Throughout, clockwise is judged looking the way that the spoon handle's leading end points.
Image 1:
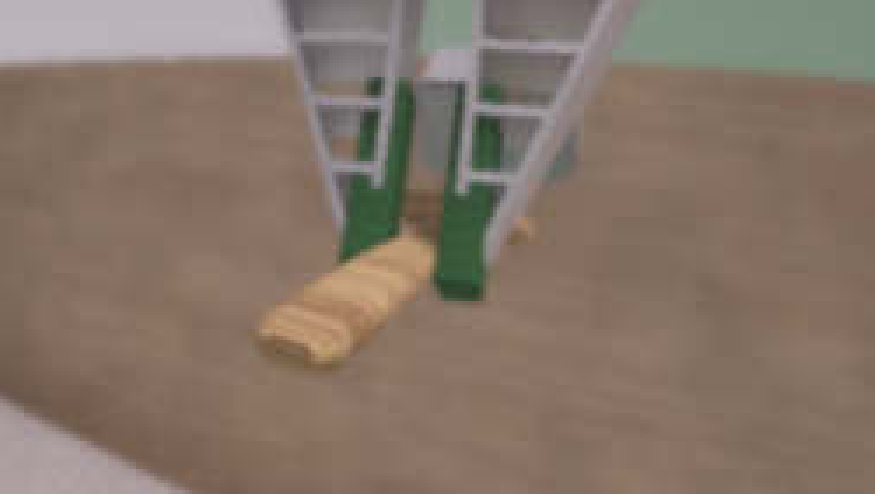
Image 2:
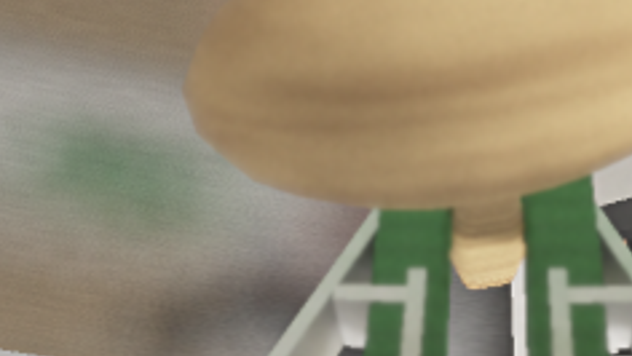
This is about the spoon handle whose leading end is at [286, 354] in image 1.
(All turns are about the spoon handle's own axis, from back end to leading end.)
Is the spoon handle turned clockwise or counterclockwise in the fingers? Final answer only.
Counterclockwise

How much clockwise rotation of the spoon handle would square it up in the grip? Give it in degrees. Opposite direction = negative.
11

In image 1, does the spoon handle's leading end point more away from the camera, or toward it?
Toward
